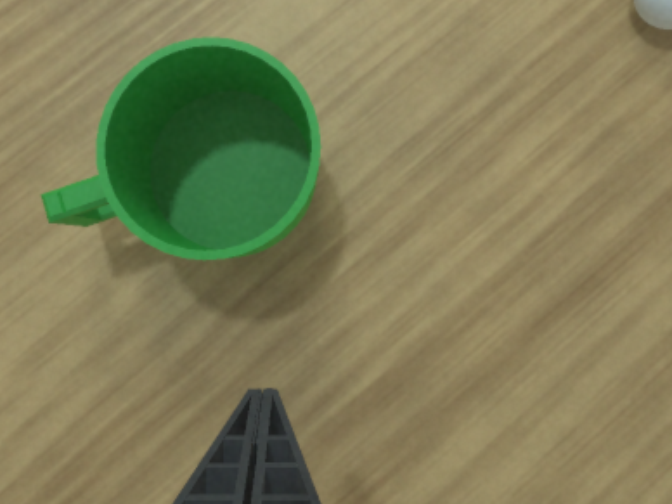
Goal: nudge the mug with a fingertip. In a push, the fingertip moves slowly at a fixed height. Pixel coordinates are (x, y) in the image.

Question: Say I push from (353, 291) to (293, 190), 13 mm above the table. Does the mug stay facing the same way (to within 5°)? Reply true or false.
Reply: false
